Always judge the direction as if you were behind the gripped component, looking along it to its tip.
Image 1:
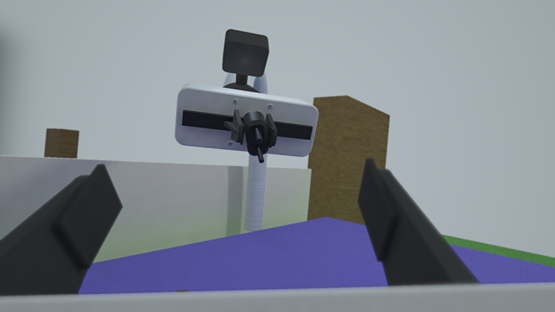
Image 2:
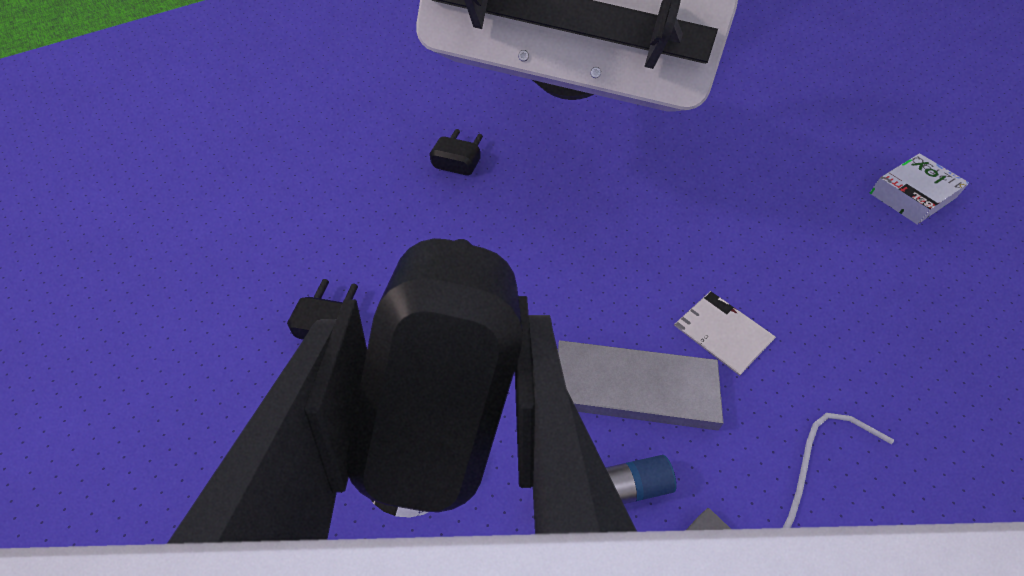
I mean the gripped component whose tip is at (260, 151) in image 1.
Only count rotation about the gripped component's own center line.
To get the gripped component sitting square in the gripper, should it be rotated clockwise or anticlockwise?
Anticlockwise
